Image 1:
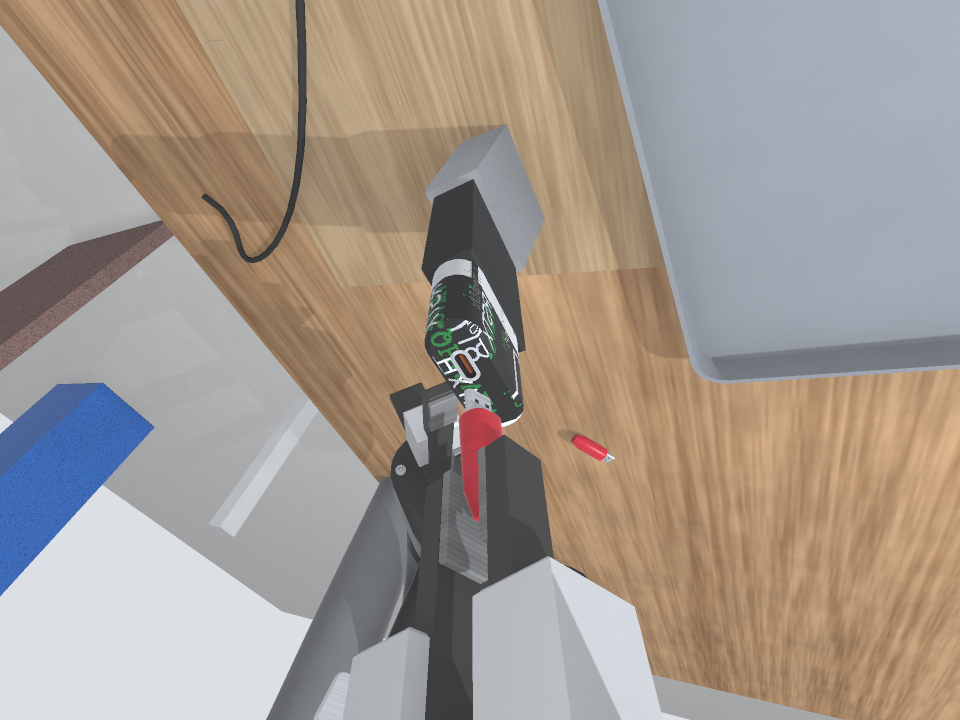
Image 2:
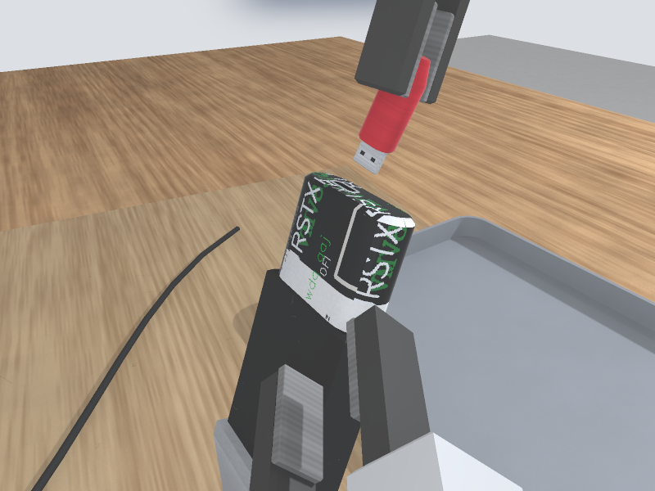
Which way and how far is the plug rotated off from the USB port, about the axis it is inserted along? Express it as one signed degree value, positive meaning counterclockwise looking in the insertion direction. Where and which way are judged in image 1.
+20°
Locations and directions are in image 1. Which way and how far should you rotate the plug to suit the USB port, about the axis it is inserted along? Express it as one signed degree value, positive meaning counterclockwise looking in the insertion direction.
-20°
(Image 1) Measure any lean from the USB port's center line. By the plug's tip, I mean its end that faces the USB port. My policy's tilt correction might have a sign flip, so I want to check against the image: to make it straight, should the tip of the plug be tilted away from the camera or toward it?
The tip should be tilted away from the camera.
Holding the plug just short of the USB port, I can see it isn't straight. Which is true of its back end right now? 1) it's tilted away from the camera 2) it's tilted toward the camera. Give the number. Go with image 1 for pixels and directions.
1
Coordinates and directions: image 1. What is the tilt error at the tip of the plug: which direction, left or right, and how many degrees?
Left, 5°
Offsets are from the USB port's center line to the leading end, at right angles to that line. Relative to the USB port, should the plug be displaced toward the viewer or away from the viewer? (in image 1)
Toward the viewer
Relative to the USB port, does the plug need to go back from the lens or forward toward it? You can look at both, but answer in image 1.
Forward toward the lens, 3 mm.
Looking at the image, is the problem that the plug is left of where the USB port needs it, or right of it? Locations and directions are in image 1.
It's right of it.
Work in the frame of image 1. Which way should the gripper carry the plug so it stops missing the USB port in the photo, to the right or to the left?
It should carry it to the left.
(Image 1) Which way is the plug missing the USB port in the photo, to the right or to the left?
It's missing it to the right.
